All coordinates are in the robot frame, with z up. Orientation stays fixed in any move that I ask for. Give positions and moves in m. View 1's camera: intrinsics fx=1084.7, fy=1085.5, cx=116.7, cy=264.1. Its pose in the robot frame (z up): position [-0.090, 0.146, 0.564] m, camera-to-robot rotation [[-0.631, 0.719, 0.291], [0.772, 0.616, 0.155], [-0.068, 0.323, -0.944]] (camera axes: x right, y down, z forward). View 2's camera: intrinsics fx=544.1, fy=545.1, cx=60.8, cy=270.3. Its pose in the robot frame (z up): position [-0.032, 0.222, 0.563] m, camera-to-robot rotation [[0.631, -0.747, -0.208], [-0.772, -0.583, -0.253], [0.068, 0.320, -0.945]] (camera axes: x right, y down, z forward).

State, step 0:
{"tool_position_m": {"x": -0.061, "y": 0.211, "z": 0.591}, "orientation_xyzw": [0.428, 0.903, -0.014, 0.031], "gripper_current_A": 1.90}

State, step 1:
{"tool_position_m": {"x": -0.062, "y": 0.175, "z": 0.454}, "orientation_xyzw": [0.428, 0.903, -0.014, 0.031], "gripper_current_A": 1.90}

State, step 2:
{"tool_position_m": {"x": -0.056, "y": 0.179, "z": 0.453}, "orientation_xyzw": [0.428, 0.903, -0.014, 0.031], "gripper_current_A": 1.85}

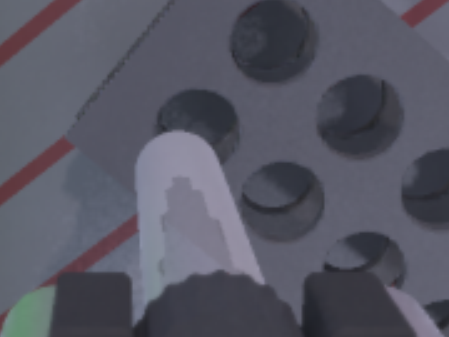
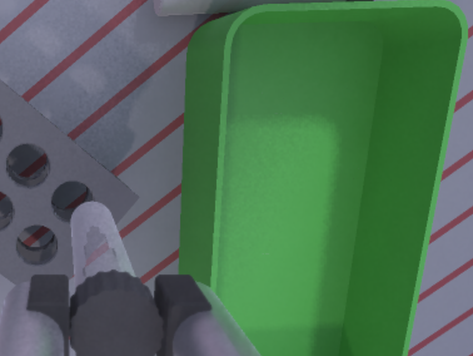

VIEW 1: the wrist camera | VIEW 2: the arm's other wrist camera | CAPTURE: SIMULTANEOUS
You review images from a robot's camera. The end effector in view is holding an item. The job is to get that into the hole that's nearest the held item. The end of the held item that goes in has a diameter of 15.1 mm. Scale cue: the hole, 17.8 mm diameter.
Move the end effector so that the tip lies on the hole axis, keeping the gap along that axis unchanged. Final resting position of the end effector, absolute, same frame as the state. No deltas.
{"x": -0.058, "y": 0.182, "z": 0.453}
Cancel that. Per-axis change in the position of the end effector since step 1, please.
{"x": 0.006, "y": 0.004, "z": -0.001}
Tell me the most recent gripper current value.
1.85 A
